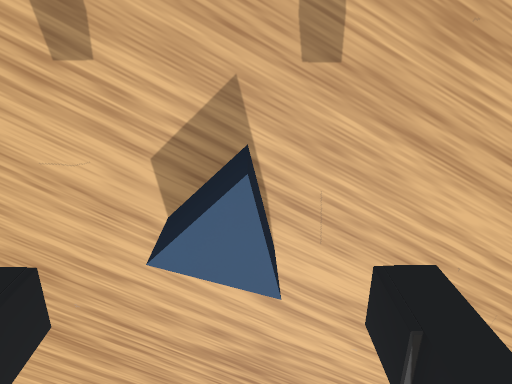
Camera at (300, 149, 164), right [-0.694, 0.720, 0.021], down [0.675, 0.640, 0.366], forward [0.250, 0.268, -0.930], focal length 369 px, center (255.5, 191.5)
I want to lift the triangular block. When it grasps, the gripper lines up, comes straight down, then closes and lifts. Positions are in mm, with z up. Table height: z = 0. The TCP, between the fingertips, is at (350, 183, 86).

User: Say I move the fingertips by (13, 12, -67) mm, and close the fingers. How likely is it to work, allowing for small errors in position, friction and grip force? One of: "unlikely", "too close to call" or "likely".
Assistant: likely

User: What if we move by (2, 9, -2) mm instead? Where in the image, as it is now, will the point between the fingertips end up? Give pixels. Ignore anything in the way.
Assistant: (230, 316)

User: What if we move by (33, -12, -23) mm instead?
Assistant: (120, 293)

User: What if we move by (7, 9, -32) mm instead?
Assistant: (224, 265)

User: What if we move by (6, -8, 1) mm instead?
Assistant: (168, 295)

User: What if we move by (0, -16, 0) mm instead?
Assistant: (157, 258)

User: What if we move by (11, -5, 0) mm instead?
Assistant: (166, 312)
